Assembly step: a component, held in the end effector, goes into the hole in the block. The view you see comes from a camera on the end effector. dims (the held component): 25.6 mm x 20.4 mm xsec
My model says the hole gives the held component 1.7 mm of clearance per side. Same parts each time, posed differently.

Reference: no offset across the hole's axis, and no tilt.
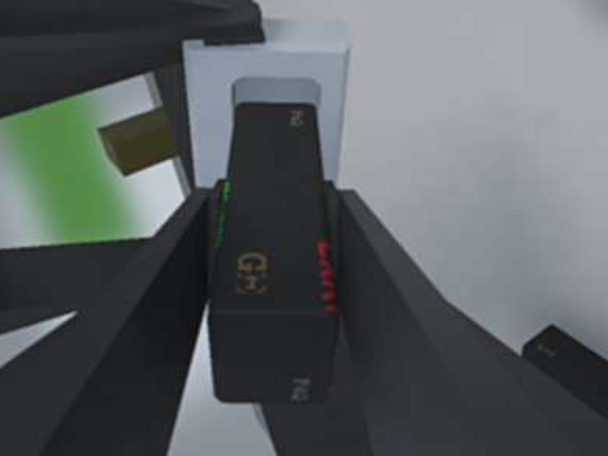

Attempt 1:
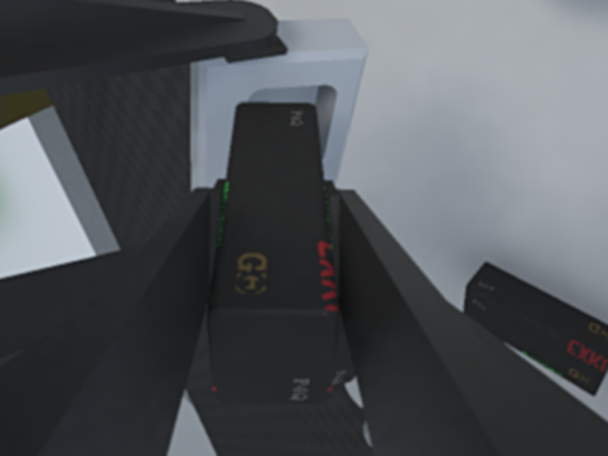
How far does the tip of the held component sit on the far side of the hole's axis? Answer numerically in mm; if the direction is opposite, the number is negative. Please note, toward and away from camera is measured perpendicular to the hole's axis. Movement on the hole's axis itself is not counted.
-1.3
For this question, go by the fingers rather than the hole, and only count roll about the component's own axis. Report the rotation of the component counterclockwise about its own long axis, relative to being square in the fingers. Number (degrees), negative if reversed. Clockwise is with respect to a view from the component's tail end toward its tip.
0
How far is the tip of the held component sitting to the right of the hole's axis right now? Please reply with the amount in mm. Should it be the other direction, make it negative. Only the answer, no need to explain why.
-4.3
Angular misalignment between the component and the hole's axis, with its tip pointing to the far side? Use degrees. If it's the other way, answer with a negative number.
+11
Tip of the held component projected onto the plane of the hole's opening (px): [272, 133]
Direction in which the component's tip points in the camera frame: [-0.01, -0.55, 0.84]

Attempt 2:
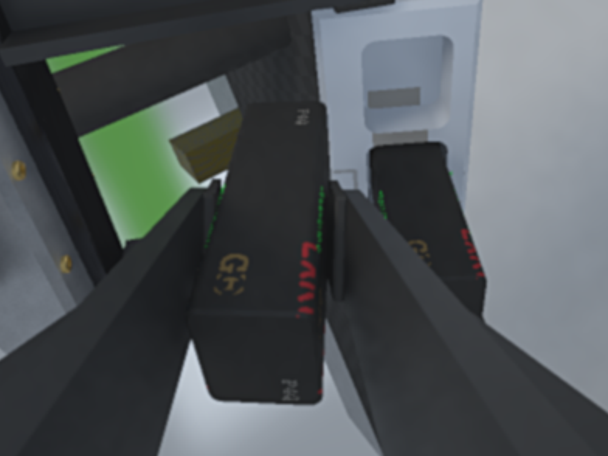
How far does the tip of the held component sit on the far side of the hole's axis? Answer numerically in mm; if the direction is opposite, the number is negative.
+3.5
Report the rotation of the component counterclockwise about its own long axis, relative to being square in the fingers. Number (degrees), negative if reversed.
+7
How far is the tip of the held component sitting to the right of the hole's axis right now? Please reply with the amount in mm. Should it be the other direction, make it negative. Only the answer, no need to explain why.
-32.3
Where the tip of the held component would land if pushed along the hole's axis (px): [291, 112]
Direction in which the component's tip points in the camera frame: [0.09, -0.55, 0.83]

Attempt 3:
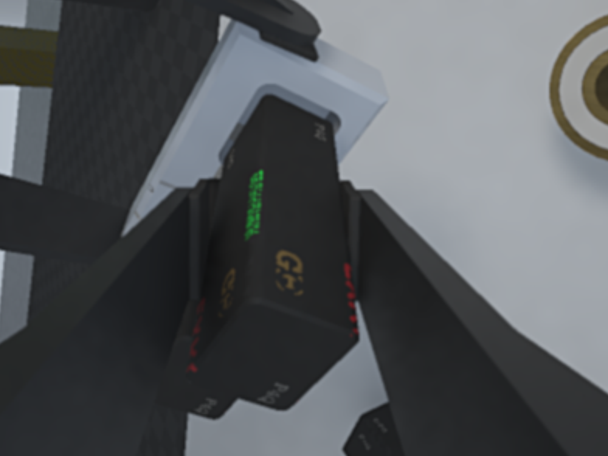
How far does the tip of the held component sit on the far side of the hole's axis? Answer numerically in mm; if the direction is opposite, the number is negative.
+0.6
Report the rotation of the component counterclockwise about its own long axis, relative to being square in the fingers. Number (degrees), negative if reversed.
-28
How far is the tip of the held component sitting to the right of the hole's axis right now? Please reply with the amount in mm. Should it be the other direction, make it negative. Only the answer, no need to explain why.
-0.3
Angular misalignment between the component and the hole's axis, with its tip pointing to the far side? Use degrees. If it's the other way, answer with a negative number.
0
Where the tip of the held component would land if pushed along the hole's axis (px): [277, 142]
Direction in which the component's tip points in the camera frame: [0.00, -0.55, 0.84]

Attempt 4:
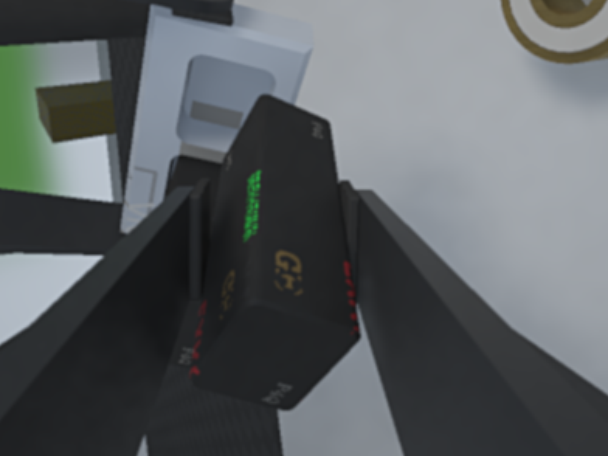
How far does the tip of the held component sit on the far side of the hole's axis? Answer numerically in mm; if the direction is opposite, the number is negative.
+0.7
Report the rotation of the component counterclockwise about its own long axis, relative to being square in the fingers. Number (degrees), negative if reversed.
-26
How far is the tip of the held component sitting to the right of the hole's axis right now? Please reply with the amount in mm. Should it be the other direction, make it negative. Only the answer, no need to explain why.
+14.8
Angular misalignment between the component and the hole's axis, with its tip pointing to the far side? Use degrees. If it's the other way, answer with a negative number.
-1
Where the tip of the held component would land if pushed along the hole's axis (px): [277, 118]
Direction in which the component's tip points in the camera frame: [-0.01, -0.55, 0.84]

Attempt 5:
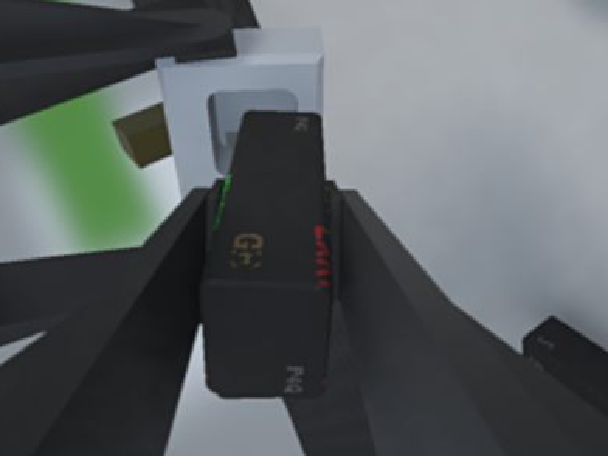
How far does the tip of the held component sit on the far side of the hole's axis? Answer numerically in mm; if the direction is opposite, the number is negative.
+0.4
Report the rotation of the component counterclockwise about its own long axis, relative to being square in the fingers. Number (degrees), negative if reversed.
0
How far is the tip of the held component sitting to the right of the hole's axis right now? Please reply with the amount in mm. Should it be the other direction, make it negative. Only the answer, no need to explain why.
+7.4
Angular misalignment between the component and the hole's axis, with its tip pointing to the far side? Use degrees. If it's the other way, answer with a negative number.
+8
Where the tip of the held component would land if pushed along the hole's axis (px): [281, 137]
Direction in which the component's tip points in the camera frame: [0.03, -0.44, 0.90]

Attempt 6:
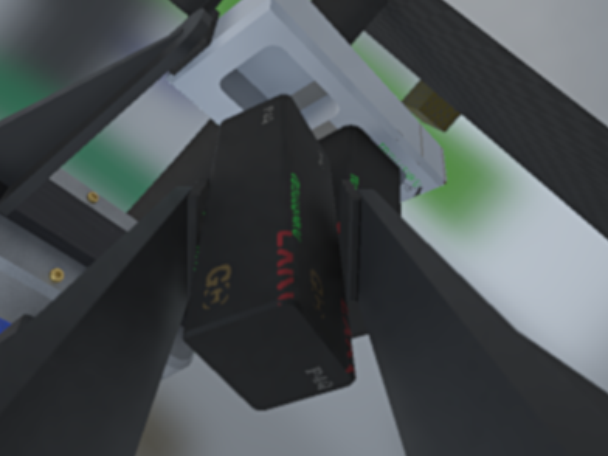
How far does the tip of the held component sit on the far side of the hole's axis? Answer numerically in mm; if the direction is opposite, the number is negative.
+1.6
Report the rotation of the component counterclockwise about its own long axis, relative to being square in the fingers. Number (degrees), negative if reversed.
+29
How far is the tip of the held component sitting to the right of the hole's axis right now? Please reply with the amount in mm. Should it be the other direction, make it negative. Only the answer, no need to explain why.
+2.0
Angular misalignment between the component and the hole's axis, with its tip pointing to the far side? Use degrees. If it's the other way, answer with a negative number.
+10
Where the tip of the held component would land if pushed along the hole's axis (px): [285, 103]
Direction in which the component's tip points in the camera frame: [-0.01, -0.55, 0.84]

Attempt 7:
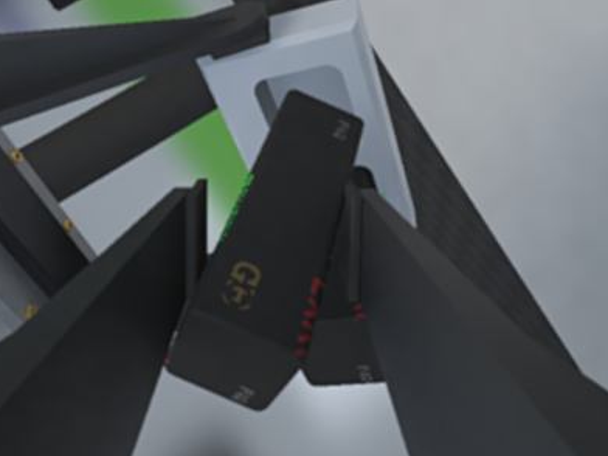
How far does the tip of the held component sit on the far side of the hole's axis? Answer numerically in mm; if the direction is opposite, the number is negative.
+0.2
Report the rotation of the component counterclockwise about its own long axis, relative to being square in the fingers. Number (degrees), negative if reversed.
-17
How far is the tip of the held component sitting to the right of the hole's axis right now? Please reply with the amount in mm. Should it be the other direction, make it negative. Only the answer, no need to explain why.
+0.9
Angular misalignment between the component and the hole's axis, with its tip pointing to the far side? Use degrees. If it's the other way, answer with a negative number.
-4
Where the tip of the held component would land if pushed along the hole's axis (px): [313, 119]
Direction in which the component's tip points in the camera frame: [0.26, -0.60, 0.75]
